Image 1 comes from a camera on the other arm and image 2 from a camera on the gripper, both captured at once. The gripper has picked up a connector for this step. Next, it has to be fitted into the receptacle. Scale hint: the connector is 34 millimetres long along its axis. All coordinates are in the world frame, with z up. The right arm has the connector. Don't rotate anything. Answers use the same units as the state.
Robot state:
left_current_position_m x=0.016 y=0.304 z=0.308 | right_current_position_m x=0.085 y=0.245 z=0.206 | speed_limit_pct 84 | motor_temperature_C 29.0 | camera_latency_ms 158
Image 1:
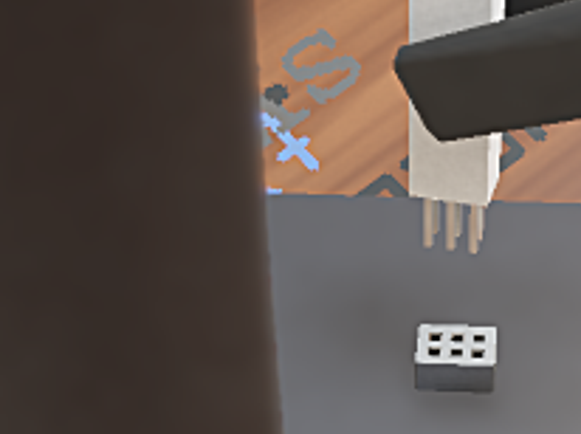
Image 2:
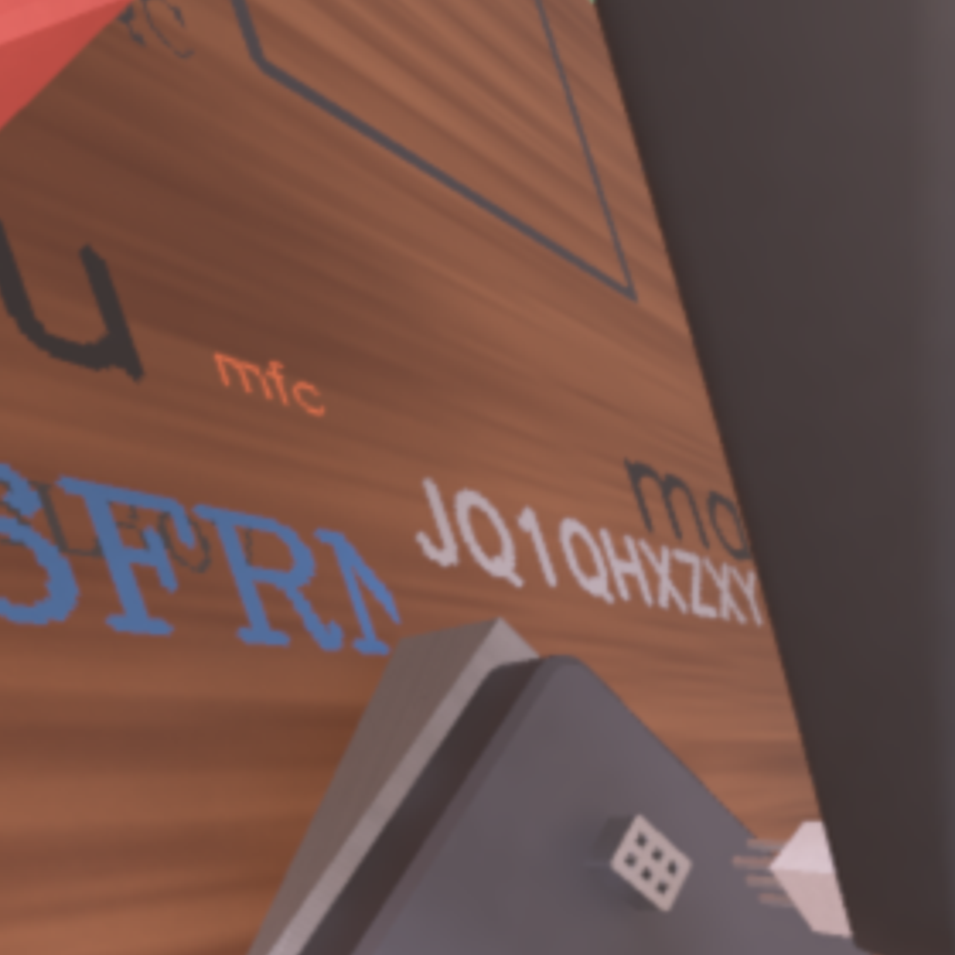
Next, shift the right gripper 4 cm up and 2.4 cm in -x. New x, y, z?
x=0.061 y=0.245 z=0.246
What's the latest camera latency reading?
158 ms
